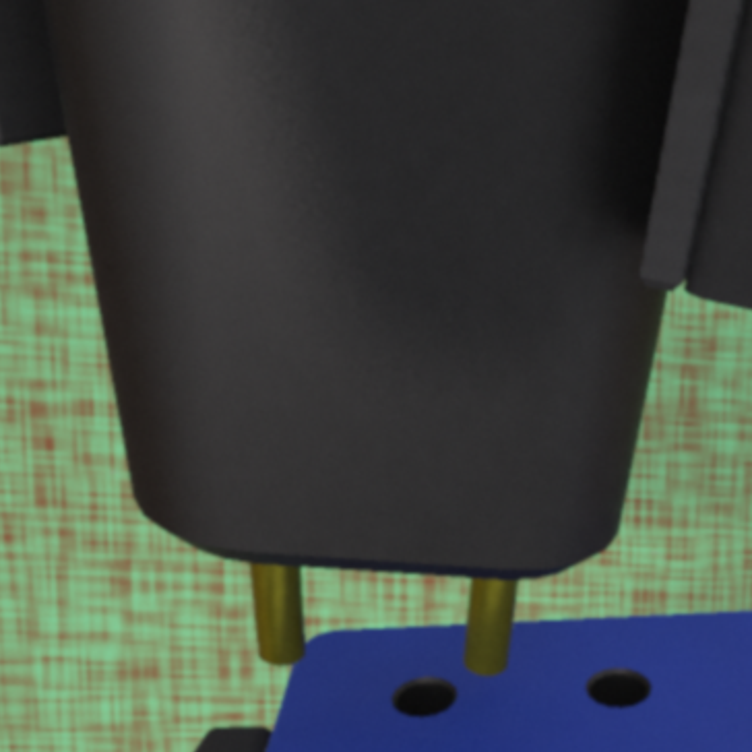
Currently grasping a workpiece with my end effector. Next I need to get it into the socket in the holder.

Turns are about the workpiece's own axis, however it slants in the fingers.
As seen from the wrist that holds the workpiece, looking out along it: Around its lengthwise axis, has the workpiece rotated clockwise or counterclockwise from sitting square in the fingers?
Counterclockwise
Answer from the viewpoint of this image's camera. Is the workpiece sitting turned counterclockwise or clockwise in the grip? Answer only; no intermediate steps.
Counterclockwise
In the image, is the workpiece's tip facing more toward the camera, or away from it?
Away
